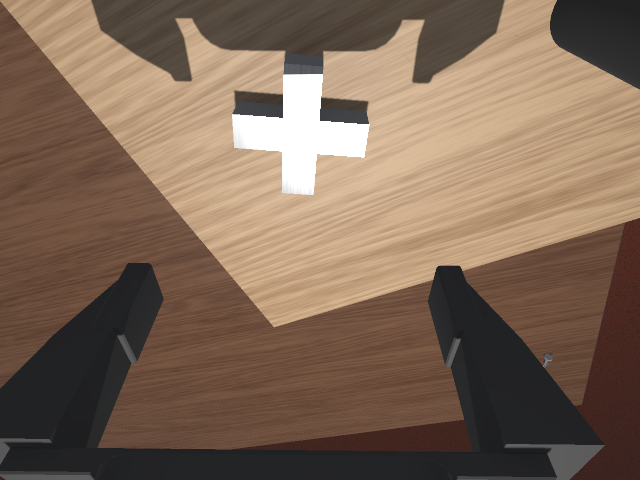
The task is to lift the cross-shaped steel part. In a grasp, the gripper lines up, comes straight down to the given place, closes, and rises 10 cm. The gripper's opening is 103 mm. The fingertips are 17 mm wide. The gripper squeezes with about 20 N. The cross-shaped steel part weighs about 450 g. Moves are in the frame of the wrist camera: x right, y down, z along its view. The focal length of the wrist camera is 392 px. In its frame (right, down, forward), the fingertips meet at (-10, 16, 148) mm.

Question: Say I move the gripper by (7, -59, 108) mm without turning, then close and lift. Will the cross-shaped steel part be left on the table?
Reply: No
